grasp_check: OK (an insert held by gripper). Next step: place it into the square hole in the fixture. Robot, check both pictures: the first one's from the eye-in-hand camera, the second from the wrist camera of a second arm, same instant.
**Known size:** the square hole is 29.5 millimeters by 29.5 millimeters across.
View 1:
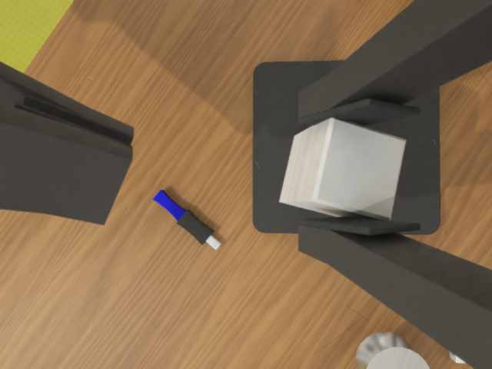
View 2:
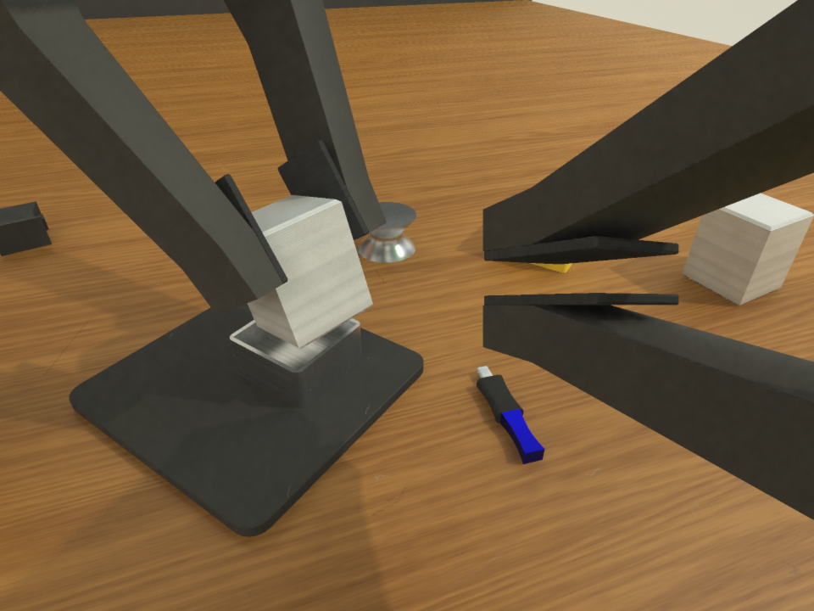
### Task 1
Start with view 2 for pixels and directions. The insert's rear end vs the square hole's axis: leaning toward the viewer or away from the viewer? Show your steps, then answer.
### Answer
If it were straight, the insert would be seen about 54° from end-on
It's seen about 66° from end-on
Its rear end leans 66 - 54 = 12° away from the viewer, so its leading end points toward the viewer
So: Away
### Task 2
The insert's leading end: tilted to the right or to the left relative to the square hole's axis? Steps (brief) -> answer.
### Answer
Leading end at (315, 318)
30 mm back along its center line: (284, 235)
If it were straight, that would be at (305, 238)
The difference has a component of 20.7 px to the left
At about 3.33 px/mm, that's 20.7 / 3.33 = 6.2 mm
Its rear end leans asin(6.2 / 30) = 12° that way, so its leading end points to the right
So: Right
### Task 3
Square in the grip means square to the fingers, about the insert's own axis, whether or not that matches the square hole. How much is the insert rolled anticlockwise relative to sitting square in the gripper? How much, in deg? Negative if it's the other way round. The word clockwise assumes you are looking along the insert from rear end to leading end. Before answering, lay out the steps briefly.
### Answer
Across its leading end, its midline runs from (281, 337) to (346, 300)
Square in the fingers, that would run from (286, 339) to (340, 298)
So it's rolled about 14° clockwise
So: -14
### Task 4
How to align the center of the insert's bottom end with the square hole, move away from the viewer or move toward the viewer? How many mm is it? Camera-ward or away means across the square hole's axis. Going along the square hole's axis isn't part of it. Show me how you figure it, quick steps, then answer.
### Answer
Leading end at (315, 318), square hole at (295, 330)
Gap along the axis ≈ 6.0 mm
Pushed straight in, it lands at (316, 332)
Its miss has a component of 5.2 px toward the viewer
Scale that way ≈ 1.77 px/mm
Offset = 5.2 / 1.77 = 2.9 mm
So: Away, 2.9 mm
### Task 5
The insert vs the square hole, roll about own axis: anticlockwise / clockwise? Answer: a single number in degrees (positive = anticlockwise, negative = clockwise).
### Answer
-14
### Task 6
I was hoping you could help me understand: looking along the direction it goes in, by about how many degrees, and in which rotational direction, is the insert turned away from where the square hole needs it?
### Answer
14° clockwise
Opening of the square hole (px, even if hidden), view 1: (330, 171)
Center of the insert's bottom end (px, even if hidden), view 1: (316, 177)
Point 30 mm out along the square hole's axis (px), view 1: (343, 165)
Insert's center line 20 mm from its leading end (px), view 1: (338, 173)
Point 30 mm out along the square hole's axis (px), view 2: (285, 253)
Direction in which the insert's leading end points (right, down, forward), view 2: [0.24, 0.87, 0.44]
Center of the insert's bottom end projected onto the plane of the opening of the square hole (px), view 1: (315, 178)
